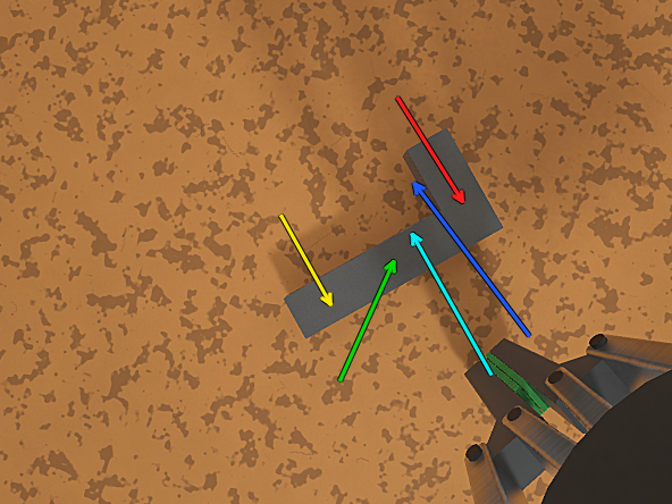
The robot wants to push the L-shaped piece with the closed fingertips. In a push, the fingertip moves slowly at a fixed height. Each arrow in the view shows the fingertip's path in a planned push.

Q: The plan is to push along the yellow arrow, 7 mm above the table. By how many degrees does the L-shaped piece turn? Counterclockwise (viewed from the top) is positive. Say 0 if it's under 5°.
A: 17
